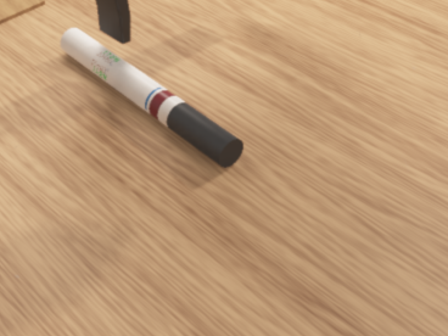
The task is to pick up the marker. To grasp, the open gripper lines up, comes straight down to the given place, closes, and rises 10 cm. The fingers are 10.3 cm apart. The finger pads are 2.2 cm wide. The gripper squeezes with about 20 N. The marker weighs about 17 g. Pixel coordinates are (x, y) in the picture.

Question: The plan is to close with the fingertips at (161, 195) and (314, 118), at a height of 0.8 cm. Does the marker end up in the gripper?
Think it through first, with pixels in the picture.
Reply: Way in: clear.
The fingers overlap it by 0.8 cm from their tips.
Width at the pads: 1.5 cm
Once gripped, the pads press on it head-on.
Weight: about 17 g
Center of mass: (143, 91), 6.7 cm horizontally from the middle of where it's gripped
The pads can hold that.
Answer: Yes.
